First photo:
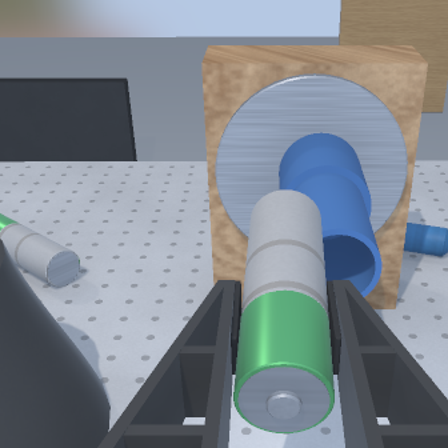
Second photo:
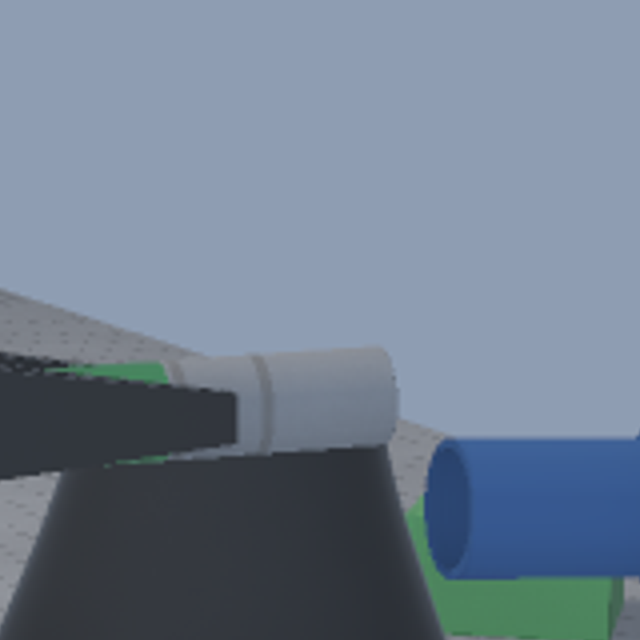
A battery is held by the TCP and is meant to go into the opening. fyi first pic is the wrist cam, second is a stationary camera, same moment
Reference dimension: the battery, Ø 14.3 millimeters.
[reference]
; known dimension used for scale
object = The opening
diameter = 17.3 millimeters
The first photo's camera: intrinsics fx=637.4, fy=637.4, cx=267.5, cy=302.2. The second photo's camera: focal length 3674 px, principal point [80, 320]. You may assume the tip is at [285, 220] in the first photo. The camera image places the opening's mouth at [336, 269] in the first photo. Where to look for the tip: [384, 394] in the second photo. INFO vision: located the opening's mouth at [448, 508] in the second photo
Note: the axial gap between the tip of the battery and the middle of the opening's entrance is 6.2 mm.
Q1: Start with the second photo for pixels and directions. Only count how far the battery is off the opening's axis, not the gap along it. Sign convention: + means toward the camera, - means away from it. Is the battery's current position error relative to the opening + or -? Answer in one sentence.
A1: The error is -.

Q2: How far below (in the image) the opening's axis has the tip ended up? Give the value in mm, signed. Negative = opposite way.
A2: -16.3

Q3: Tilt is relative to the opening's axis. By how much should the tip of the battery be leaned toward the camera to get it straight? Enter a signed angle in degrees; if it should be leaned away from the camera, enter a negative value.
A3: -2.0°

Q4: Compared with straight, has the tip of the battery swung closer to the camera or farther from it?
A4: closer

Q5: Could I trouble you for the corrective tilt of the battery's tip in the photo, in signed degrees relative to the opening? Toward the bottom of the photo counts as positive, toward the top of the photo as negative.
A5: +4.0°

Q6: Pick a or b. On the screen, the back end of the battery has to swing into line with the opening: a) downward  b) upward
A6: b
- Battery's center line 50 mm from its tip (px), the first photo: [283, 401]
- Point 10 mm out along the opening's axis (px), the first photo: [340, 293]
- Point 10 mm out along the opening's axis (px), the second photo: [382, 509]
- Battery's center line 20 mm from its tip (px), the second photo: [250, 404]
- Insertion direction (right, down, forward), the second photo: [0.97, 0.01, 0.26]
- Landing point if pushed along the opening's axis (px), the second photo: [424, 395]
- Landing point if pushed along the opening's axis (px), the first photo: [285, 207]

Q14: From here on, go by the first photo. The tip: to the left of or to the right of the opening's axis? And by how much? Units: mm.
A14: Left, 9.4 mm
